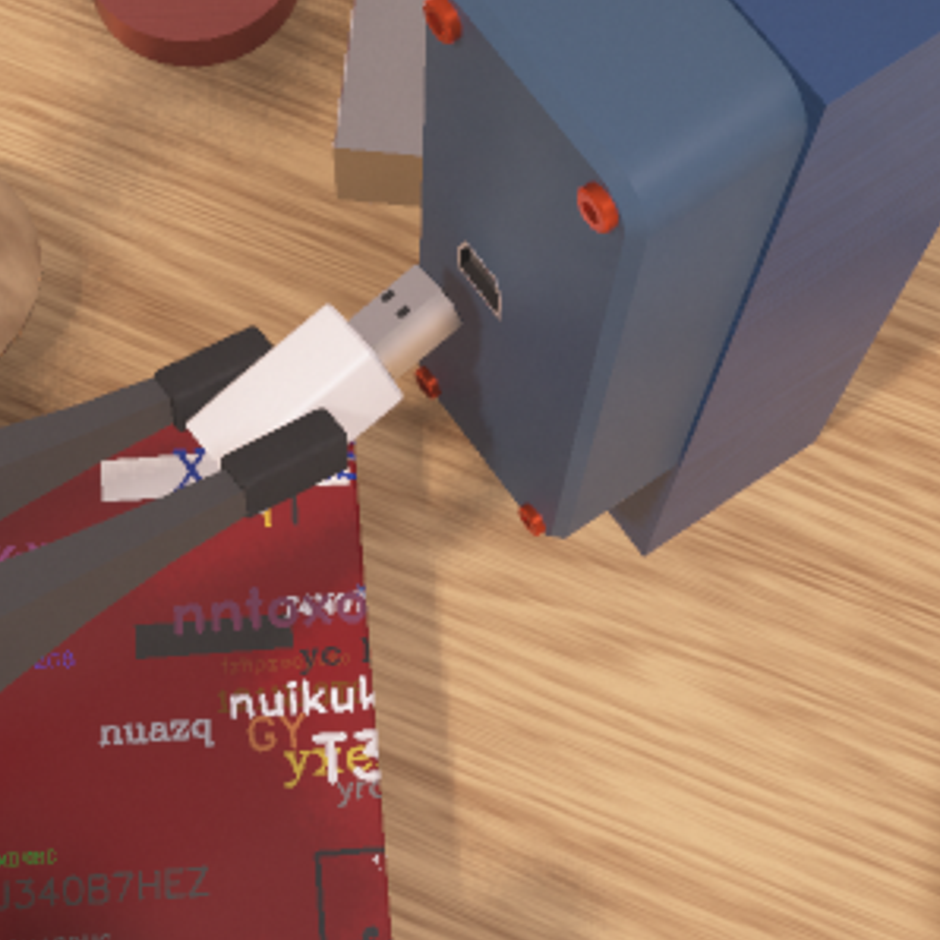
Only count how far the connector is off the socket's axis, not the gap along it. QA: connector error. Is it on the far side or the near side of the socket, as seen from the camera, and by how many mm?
Far side, 4.5 mm
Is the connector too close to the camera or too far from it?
Too far
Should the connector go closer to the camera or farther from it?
Closer
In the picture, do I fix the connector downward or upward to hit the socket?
Fix it downward in the picture.
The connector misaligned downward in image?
No
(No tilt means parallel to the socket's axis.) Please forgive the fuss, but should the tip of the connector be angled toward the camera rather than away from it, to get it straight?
No
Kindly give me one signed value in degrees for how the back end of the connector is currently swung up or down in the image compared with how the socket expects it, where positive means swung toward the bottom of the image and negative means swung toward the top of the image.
+7°
